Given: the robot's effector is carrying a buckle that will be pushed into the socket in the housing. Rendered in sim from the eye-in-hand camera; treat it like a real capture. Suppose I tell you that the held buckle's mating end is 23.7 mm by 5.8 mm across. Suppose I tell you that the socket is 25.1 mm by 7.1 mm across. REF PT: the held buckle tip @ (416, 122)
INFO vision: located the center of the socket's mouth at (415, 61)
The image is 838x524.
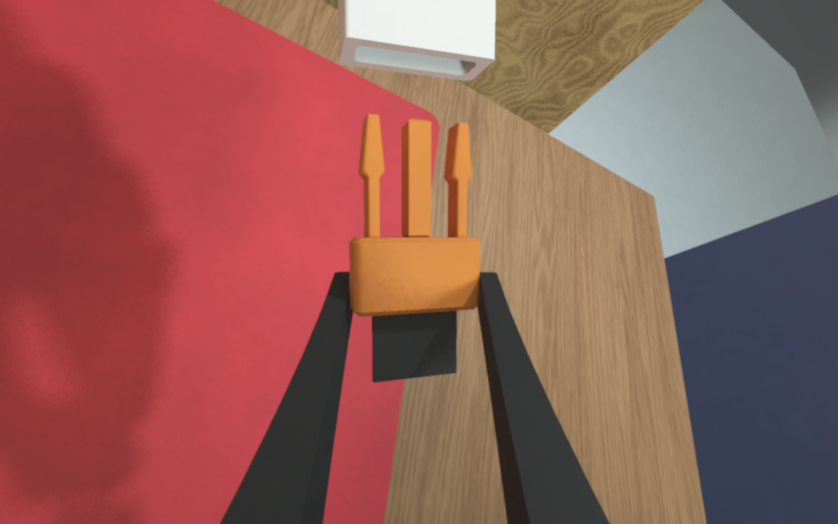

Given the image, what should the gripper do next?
It's lined up and straight, so guide it straight in.
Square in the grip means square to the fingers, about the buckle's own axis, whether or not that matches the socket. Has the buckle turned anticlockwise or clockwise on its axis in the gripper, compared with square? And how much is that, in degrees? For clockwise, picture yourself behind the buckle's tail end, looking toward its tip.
Clockwise, 17 degrees
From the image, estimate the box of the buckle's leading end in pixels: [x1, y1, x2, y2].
[362, 113, 468, 130]
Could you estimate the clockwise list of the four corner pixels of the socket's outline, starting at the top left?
(357, 45), (478, 62), (464, 75), (352, 60)
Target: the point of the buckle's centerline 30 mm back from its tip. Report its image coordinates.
(415, 266)
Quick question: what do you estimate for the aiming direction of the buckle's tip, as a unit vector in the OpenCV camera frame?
[0.00, -1.00, -0.09]
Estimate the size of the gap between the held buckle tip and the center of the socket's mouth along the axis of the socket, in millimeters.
12.2 mm
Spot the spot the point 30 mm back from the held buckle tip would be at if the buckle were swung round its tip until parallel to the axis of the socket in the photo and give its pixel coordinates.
(415, 266)
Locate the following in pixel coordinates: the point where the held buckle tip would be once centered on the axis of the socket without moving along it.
(415, 122)
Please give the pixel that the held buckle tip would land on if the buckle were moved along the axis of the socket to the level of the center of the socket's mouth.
(416, 61)
